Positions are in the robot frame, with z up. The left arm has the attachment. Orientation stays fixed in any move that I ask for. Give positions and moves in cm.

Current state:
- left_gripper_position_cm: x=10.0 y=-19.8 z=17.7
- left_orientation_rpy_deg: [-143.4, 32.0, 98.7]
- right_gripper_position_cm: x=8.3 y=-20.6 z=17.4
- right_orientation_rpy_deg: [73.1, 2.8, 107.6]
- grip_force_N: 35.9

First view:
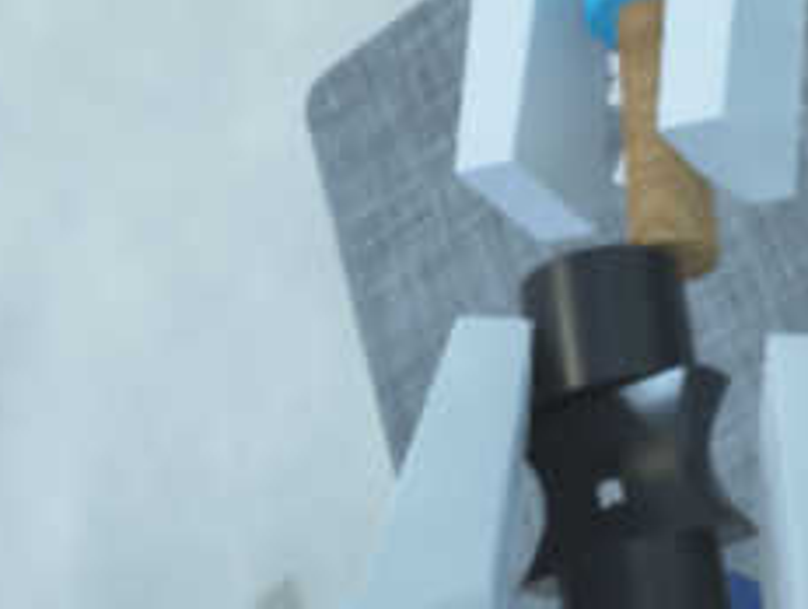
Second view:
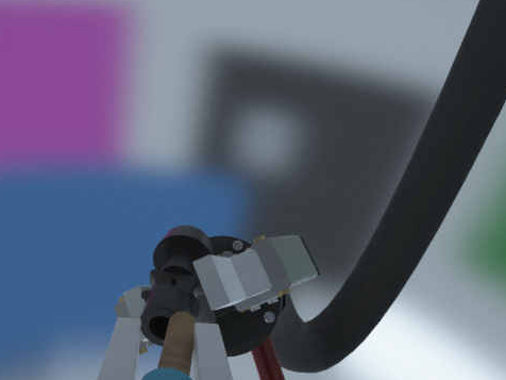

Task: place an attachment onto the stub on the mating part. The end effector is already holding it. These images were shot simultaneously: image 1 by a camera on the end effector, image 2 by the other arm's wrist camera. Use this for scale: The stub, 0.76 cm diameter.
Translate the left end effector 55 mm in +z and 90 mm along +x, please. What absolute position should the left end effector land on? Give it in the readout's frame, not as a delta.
x=19.0 y=-19.8 z=23.2
